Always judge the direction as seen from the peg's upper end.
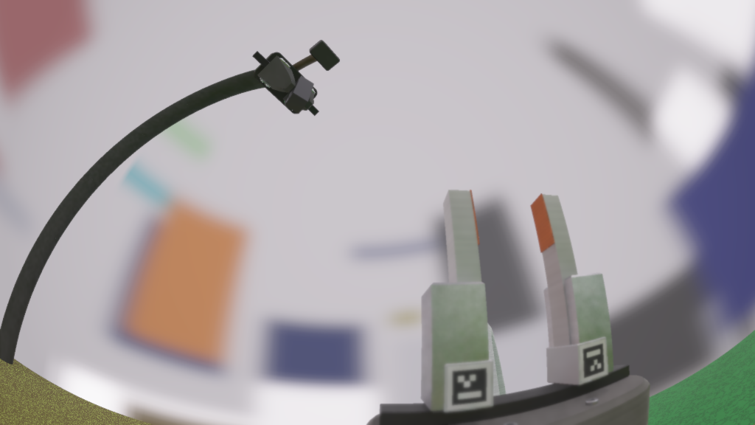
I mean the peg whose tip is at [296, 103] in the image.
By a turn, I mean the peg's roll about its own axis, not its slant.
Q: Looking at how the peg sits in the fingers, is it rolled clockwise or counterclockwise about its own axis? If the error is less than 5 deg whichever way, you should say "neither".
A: clockwise
